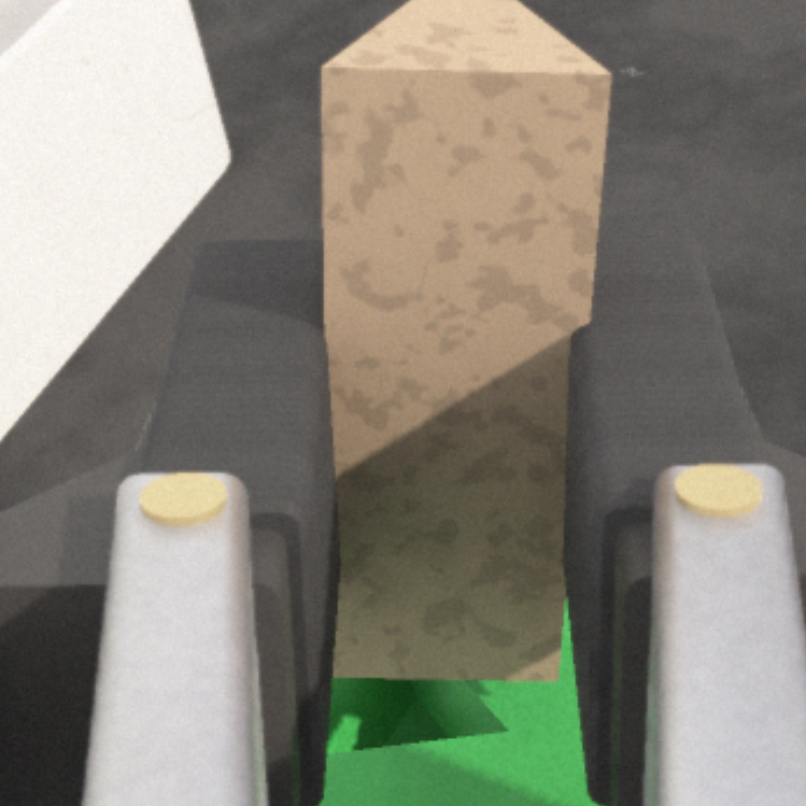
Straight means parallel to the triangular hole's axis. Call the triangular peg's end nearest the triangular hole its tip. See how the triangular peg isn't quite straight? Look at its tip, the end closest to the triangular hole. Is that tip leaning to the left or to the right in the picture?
Left
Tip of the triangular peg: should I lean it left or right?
Right.
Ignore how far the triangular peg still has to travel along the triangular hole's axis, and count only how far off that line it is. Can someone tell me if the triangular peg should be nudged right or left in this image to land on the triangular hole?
It should be nudged left.
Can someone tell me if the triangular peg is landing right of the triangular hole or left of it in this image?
It's landing right of it.
